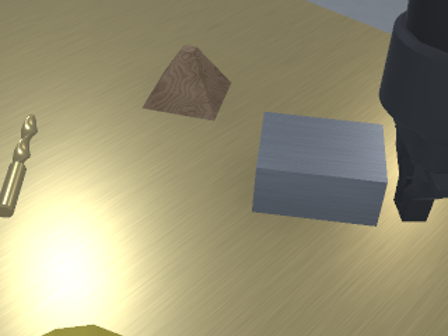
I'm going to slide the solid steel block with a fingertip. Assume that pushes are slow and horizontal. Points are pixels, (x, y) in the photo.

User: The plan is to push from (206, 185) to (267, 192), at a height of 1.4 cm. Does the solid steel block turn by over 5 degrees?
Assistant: Yes.
